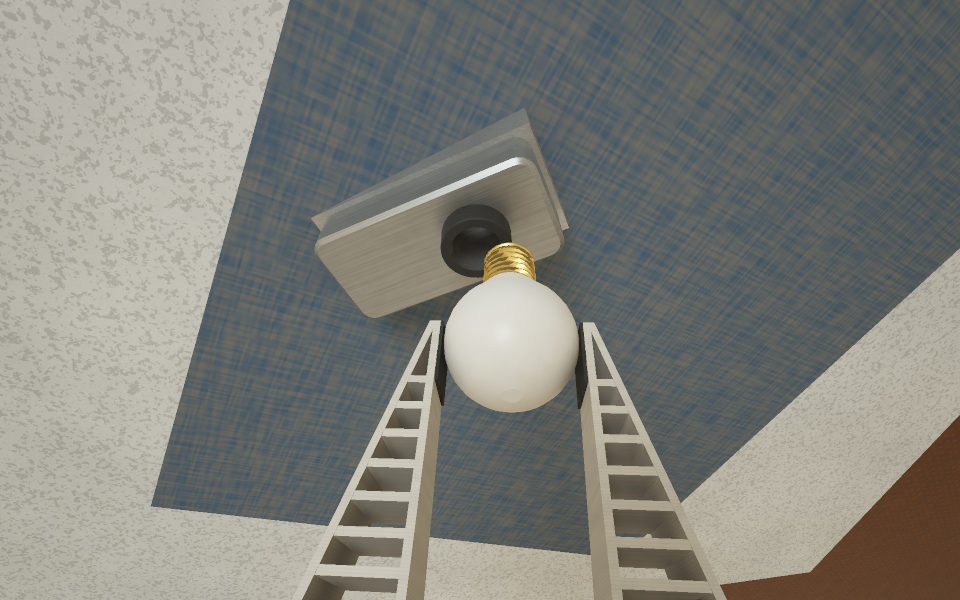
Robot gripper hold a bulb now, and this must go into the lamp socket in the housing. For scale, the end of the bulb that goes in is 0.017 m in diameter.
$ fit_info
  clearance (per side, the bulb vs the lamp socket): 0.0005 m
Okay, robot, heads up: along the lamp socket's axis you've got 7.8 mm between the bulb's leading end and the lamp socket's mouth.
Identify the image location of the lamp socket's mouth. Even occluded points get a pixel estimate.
[476, 249]
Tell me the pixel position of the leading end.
[509, 262]
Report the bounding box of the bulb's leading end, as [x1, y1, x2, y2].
[486, 242, 532, 280]
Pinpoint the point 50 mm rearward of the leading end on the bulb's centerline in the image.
[511, 375]
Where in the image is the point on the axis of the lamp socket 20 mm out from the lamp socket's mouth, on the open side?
[477, 285]
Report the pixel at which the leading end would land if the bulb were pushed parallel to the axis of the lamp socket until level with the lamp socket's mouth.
[507, 249]
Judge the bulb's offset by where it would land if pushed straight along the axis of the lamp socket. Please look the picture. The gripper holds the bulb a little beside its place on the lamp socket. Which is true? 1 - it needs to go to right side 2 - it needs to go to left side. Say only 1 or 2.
2
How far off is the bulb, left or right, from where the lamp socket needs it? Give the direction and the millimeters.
10.8 mm right
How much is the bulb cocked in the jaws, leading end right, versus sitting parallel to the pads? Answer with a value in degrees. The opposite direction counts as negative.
-1
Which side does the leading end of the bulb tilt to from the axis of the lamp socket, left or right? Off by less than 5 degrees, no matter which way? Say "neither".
neither
